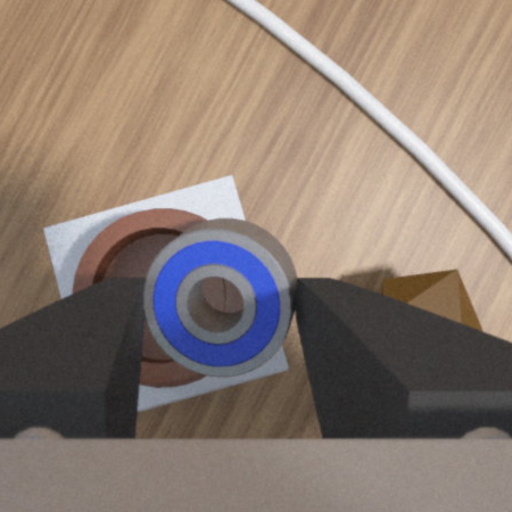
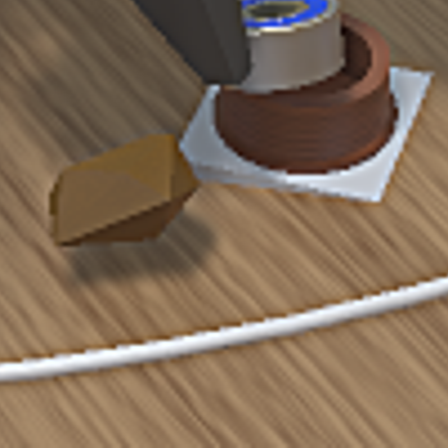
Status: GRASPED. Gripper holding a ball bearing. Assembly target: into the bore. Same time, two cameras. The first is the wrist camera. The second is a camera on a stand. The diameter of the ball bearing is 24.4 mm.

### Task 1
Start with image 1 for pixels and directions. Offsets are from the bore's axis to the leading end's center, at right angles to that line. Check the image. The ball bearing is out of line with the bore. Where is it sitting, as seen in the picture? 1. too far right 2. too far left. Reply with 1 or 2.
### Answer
1
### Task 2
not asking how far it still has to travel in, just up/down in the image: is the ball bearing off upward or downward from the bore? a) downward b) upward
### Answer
b
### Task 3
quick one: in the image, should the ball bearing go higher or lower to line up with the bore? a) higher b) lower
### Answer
b
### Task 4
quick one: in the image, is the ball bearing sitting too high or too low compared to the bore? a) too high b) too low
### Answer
a
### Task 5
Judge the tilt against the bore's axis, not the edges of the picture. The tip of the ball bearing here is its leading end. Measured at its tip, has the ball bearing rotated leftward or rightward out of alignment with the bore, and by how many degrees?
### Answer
Rightward, 11.3°
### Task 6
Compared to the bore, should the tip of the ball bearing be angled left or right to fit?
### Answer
Left.
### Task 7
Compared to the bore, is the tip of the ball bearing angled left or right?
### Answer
Right.
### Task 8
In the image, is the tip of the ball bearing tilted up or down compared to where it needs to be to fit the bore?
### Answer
up
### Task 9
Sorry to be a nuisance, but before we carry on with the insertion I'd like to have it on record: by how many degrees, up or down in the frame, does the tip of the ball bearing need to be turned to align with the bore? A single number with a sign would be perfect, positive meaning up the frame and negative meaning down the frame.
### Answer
-16.6°
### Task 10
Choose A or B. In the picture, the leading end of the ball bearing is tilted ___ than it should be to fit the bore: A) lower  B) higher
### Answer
B
